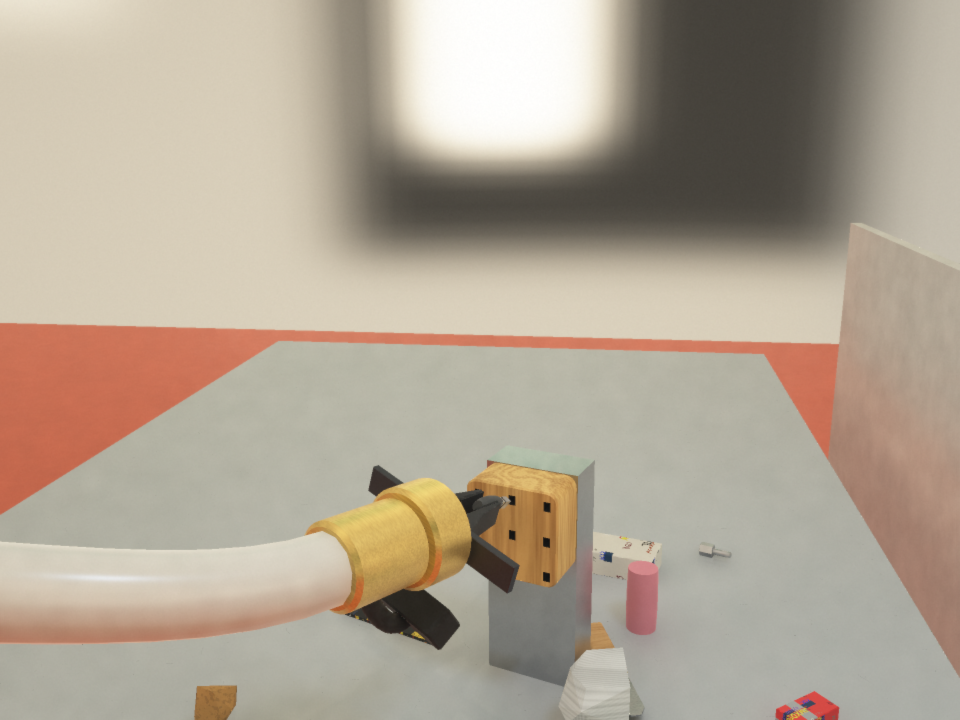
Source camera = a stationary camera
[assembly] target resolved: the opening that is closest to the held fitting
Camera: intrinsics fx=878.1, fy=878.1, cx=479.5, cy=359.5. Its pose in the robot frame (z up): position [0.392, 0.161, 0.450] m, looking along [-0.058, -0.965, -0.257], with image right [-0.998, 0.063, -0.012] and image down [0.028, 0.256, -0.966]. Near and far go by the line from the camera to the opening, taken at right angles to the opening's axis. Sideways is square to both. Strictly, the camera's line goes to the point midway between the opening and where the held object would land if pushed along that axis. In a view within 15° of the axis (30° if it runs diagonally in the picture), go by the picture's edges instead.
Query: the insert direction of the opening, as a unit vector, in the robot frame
[-0.51, -0.86, 0.00]
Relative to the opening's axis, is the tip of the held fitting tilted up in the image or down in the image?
down
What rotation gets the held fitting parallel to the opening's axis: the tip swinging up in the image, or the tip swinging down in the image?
up
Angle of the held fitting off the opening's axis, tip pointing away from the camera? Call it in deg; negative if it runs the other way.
17
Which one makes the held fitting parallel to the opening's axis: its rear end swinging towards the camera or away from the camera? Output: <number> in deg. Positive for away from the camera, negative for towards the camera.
17
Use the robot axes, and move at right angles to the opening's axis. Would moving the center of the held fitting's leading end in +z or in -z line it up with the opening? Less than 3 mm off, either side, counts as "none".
none
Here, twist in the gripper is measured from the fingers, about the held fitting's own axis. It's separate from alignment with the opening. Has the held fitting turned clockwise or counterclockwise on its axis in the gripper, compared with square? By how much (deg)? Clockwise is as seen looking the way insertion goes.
Can't tell exactly from this view: probably between 38° clockwise and 8° clockwise. A closer look or another angle would help.
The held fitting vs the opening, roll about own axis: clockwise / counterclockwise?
clockwise
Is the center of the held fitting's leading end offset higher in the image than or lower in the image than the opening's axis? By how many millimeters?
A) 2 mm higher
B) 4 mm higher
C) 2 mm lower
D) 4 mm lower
A
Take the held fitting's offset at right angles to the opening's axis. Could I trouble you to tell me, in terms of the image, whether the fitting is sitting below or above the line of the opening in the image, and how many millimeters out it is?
Above, 2 mm
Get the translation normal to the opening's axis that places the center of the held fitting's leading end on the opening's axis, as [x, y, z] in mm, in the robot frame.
[-2.2, 1.3, -0.5]
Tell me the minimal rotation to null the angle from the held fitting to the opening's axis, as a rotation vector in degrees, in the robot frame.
[-17, 10, -4]
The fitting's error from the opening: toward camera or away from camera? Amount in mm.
Away from camera, 1 mm.
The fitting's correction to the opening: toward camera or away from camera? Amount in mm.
Toward camera, 1 mm.
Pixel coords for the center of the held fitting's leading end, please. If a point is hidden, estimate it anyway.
(505, 502)
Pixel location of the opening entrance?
(512, 500)
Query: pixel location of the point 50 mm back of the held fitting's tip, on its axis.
(480, 505)
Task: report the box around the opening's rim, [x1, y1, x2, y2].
[508, 495, 515, 505]
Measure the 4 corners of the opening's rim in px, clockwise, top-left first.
(508, 495), (515, 496), (515, 505), (508, 504)
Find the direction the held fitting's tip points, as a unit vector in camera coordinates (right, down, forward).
[0.37, 0.11, 0.92]
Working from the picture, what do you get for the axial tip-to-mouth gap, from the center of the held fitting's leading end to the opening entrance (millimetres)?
6 mm
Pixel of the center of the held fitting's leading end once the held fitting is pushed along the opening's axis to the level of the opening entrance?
(509, 499)
